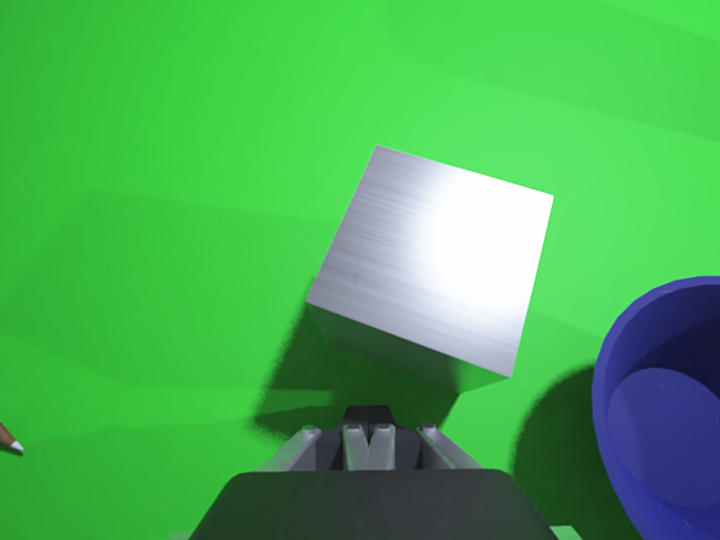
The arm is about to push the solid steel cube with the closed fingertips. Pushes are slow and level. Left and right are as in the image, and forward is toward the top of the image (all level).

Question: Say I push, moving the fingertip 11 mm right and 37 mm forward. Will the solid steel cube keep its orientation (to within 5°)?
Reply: Yes.
